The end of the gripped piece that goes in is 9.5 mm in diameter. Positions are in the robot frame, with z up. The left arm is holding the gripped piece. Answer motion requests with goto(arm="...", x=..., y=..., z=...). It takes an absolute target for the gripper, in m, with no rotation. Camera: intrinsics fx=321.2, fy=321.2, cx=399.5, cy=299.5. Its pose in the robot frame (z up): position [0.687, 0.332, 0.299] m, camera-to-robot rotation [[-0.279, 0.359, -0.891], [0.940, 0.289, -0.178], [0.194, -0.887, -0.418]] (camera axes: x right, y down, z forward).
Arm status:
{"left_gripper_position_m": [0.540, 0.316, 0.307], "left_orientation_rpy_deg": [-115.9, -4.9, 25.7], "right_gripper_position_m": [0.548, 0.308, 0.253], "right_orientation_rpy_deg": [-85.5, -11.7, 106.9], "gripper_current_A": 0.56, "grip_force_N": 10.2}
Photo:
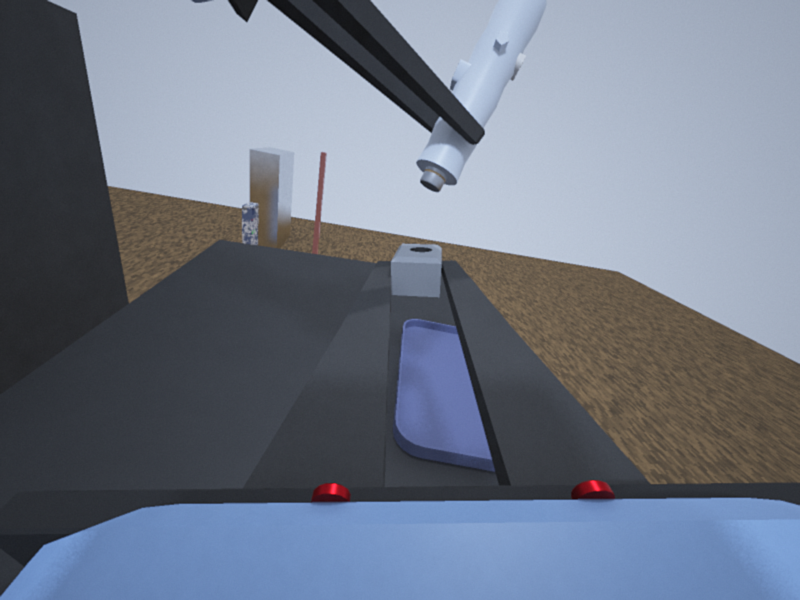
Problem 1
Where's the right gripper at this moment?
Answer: [0.548, 0.308, 0.253]
